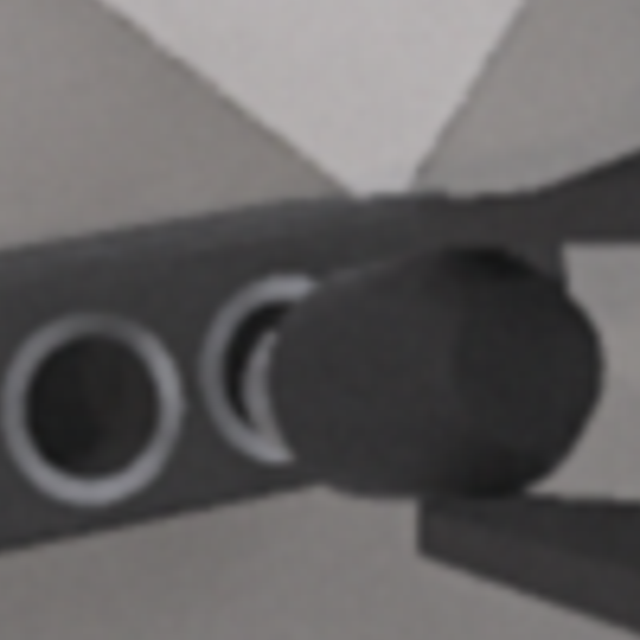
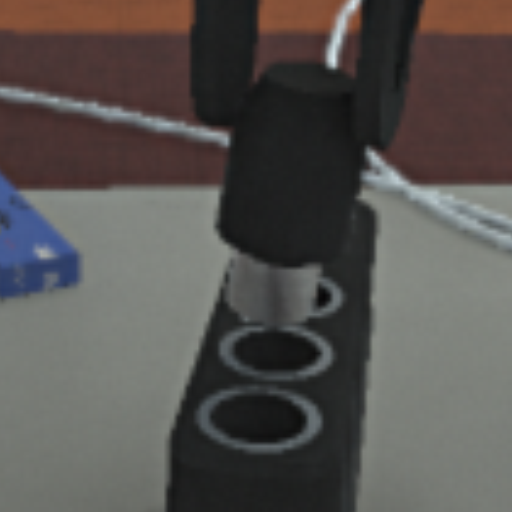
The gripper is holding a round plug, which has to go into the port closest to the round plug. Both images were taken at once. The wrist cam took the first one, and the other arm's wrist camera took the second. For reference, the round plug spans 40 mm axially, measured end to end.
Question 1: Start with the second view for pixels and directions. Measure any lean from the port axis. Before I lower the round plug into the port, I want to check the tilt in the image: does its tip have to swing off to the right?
Yes
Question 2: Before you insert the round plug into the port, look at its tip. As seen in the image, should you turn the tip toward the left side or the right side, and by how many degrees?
The right side, 7 degrees
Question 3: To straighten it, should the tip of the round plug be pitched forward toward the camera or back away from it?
The tip should be pitched forward toward the camera.
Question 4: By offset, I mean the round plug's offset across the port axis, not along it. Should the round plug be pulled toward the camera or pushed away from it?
pulled
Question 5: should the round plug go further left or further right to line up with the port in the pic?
further right
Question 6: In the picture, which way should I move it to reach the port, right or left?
right
